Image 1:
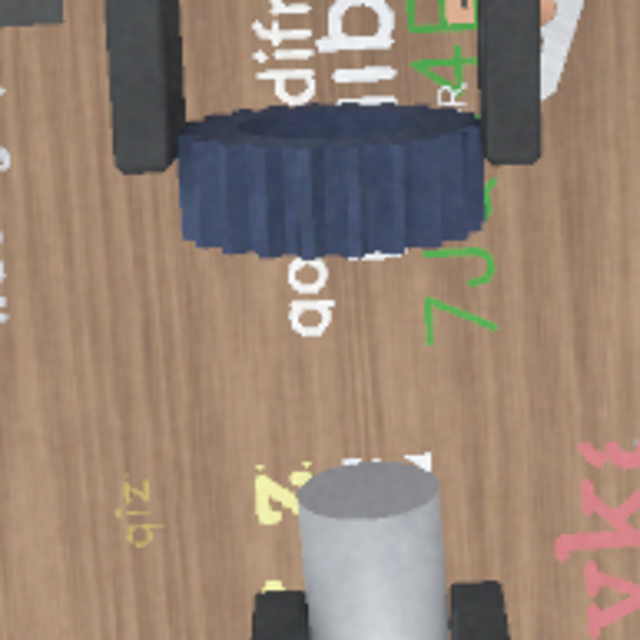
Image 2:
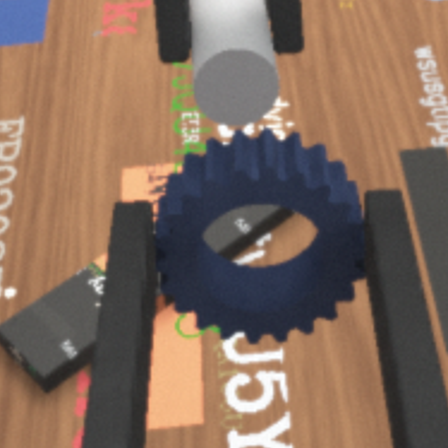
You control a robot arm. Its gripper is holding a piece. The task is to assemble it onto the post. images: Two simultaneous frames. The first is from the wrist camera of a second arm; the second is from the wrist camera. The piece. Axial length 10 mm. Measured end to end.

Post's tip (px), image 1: (368, 489)
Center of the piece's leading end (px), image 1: (333, 225)
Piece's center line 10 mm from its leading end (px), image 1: (329, 124)
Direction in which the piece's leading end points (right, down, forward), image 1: [0.03, 0.97, 0.24]
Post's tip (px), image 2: (236, 88)
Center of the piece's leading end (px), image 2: (259, 215)
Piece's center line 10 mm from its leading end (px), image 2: (261, 258)
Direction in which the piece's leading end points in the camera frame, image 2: [-0.04, -0.40, 0.91]
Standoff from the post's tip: 24.8 mm
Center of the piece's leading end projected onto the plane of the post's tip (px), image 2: (249, 130)
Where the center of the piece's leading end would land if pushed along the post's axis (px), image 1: (353, 459)

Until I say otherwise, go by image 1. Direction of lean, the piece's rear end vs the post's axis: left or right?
Right

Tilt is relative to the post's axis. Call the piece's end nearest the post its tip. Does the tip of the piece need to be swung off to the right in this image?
Yes.

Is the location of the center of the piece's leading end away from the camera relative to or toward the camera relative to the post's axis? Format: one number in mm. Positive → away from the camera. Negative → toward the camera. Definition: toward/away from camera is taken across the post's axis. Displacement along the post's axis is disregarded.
7.9

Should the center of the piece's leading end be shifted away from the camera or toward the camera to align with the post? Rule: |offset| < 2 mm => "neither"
Toward

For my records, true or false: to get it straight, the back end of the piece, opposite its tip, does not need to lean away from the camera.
True
